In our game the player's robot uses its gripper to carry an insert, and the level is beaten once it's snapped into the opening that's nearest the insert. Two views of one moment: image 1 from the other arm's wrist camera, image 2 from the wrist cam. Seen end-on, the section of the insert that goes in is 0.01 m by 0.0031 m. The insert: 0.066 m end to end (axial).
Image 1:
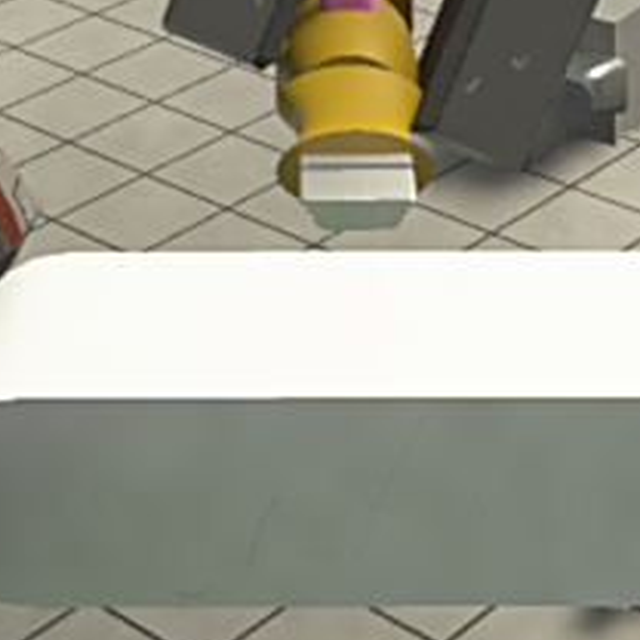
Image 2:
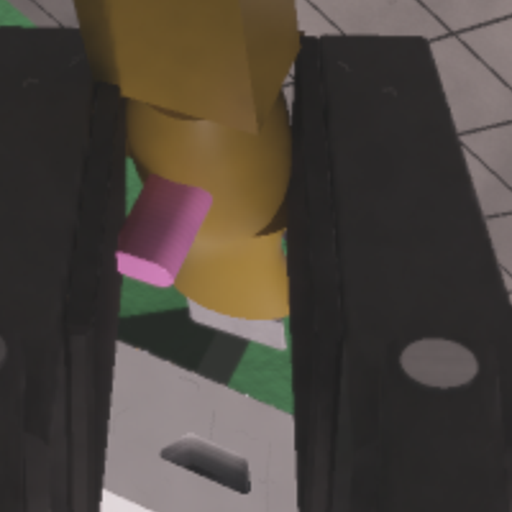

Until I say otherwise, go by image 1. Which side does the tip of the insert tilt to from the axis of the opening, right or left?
right
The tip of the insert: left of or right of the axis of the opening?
right
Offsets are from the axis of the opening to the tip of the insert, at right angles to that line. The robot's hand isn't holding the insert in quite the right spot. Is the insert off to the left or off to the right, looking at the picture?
It's off to the right.
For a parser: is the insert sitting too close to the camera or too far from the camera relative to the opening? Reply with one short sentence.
It is too far from the camera.
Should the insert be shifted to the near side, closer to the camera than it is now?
Yes
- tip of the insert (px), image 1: (358, 214)
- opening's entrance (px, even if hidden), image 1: (299, 347)
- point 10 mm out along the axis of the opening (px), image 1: (310, 282)
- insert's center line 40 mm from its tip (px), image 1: (345, 38)
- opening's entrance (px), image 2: (210, 460)
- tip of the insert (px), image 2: (244, 322)
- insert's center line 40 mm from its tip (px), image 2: (200, 81)
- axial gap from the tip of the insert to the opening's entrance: 28.6 mm
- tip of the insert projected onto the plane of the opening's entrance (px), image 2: (244, 441)
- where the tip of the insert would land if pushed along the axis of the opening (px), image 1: (336, 388)
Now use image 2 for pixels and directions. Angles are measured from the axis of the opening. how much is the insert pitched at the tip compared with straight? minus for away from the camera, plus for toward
+2°
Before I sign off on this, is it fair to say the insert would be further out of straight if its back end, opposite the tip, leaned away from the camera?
Yes
